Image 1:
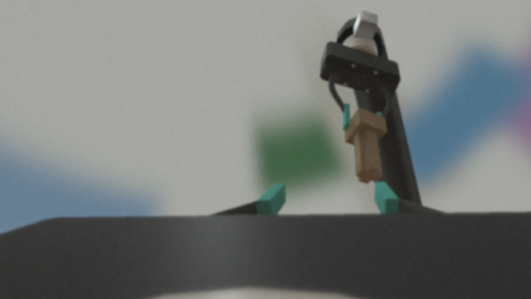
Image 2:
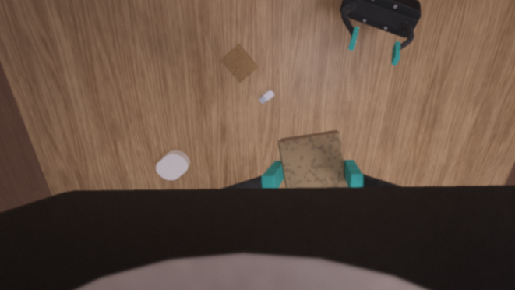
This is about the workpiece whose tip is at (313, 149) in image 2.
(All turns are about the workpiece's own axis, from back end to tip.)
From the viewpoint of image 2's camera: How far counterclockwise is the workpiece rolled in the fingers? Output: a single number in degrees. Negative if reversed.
+7
